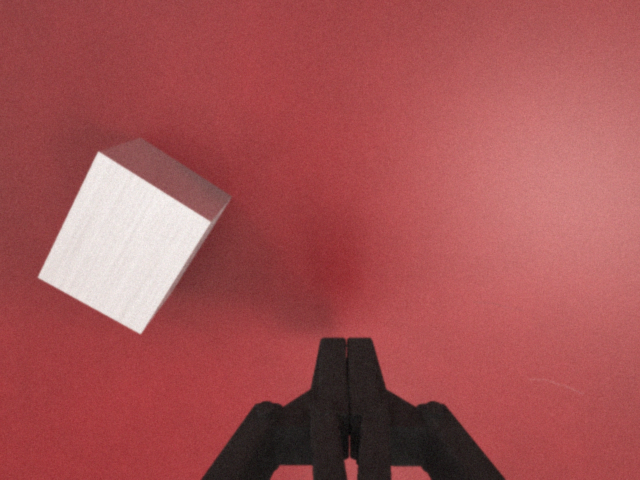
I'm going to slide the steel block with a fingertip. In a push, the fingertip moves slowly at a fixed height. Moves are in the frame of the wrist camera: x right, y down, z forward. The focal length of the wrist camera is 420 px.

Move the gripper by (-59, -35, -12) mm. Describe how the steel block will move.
It slides along with almost no turn.
